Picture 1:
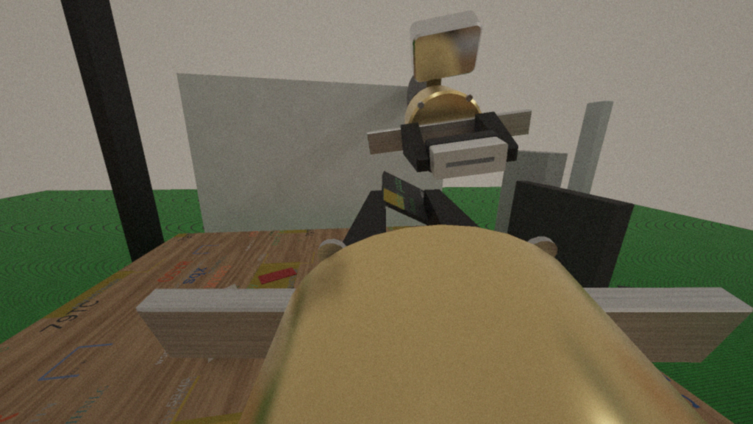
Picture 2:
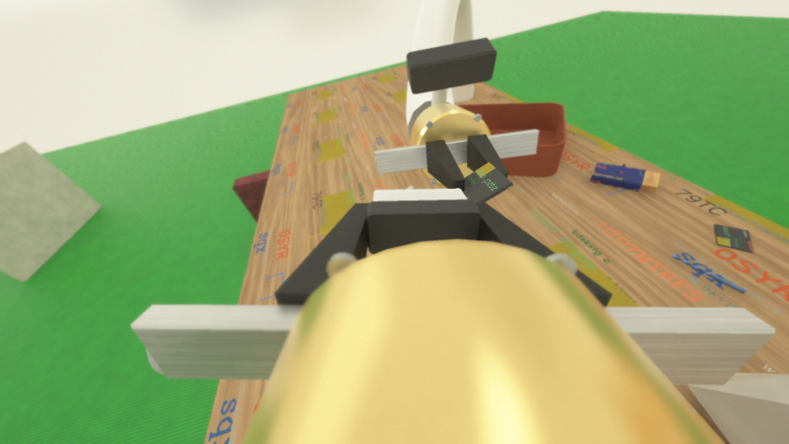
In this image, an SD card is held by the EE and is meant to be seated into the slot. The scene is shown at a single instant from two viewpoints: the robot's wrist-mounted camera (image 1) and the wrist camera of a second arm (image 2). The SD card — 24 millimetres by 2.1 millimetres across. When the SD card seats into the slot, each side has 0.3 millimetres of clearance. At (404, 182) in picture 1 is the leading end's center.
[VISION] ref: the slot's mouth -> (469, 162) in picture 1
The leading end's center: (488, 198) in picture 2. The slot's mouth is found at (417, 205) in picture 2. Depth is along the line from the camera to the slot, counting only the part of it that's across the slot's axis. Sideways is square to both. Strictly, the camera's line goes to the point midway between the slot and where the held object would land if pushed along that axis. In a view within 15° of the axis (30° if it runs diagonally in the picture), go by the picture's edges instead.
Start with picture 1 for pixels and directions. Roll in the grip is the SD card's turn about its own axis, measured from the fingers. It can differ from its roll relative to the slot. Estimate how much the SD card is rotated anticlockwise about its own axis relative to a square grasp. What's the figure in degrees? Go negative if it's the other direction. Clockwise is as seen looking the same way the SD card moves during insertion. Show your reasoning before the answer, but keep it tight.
Across its leading end, its midline runs from (383, 172) to (425, 193)
Square in the fingers, that would run from (380, 183) to (428, 182)
So it's rolled about 29° clockwise
=> -29
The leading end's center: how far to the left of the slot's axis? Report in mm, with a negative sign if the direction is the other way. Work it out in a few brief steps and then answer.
Leading end at (404, 182), slot at (469, 162)
Gap along the axis ≈ 11.1 mm
Pushed straight in, it lands at (403, 174)
Its miss has a component of 65.2 px to the left
Scale that way ≈ 1.98 px/mm
Offset = 65.2 / 1.98 = 32.9 mm
=> 32.9
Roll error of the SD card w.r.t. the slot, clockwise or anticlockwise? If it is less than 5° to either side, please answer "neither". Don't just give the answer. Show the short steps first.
Across its leading end, its midline runs from (383, 172) to (425, 193)
Matched to the slot, that would run from (380, 186) to (428, 179)
So it's rolled about 35° clockwise
=> Clockwise
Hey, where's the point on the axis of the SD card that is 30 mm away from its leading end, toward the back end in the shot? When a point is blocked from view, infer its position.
(409, 212)
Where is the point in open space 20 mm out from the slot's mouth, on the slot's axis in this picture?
(483, 176)
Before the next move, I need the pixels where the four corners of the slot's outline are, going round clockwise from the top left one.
(445, 163), (494, 156), (494, 161), (446, 167)
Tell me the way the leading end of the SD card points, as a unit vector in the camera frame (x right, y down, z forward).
[0.03, -0.49, 0.87]
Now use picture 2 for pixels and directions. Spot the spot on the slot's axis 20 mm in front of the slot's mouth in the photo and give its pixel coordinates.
(413, 188)
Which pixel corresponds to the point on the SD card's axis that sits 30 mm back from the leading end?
(471, 176)
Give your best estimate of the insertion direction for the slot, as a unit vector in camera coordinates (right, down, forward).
[0.02, 0.47, -0.88]
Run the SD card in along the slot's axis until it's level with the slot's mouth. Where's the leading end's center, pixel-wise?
(497, 208)
